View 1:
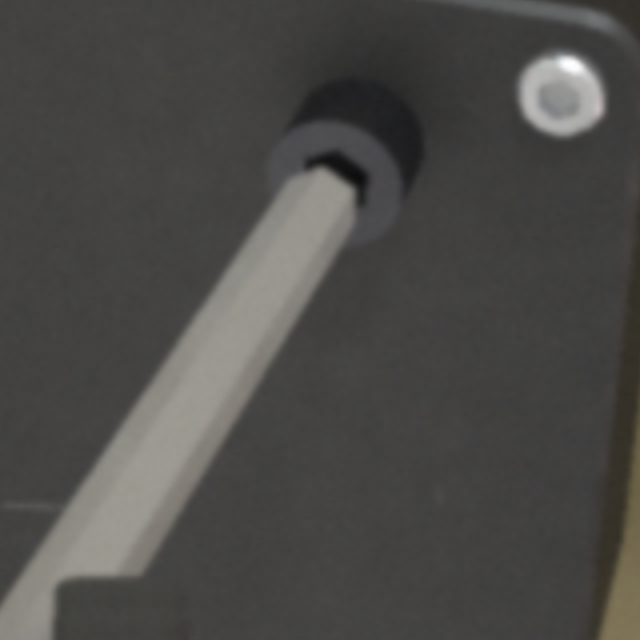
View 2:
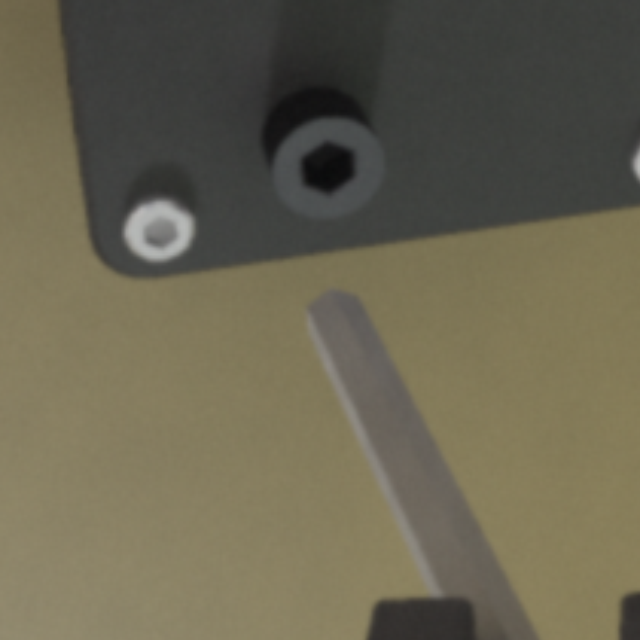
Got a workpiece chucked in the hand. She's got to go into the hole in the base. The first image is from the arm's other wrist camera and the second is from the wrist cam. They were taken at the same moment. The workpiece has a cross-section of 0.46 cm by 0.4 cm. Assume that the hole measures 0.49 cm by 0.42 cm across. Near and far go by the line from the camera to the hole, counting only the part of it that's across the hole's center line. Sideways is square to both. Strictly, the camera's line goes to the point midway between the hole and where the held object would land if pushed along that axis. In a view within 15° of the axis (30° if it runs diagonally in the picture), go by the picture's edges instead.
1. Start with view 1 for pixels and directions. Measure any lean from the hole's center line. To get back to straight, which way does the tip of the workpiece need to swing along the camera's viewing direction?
Away from the camera
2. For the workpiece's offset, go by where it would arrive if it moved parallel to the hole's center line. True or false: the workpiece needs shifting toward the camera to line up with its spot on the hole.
False
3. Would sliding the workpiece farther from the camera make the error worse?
No
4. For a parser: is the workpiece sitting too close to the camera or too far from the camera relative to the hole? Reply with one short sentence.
It is too close to the camera.
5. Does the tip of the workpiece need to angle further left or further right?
Further left
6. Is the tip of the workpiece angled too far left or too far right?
Too far right
